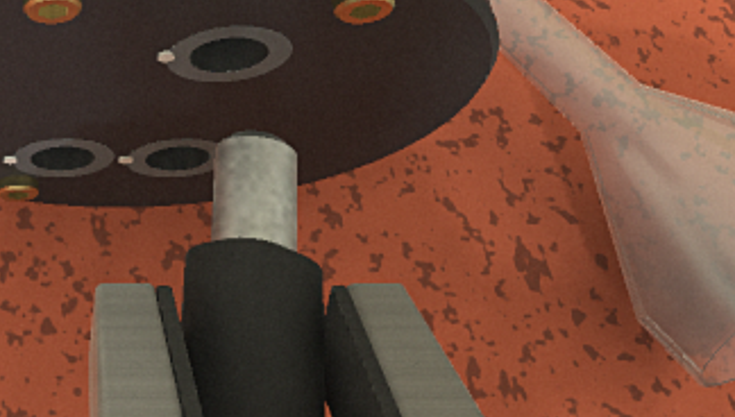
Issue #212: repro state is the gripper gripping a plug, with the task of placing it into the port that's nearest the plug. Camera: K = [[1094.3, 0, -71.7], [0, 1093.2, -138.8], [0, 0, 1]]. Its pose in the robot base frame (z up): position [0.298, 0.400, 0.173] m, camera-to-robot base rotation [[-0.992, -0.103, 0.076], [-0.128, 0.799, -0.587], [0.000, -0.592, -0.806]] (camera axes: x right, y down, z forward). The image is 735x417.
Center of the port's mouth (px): (228,55)
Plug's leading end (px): (256,143)
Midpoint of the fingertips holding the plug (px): (243,324)
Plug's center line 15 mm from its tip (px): (252,276)
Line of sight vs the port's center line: 65°
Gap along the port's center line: 11 mm
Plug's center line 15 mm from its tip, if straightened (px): (281,281)
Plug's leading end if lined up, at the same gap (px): (244,142)
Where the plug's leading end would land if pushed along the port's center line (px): (240,56)
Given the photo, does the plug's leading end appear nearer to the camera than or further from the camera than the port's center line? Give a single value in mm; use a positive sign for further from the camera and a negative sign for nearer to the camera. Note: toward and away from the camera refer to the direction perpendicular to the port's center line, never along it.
1
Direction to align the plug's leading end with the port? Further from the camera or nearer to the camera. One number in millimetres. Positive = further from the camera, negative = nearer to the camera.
-1
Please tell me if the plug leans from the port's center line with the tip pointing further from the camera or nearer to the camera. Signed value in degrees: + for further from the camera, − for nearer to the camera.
6
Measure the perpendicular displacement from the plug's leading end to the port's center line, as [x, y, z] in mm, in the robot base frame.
[1.4, 0.2, 0.3]
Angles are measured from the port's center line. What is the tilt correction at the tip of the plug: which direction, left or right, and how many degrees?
Left, 11°
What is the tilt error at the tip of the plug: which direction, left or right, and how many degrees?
Right, 11°
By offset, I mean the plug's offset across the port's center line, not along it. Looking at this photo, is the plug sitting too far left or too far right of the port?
It's sitting too far right.
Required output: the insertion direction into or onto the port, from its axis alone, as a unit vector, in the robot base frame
[0.13, -0.99, 0.00]
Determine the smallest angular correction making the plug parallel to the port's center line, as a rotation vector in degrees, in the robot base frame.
[-2, 0, 12]
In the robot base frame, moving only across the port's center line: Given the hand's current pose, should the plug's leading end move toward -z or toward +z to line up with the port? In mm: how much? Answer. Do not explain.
0 mm
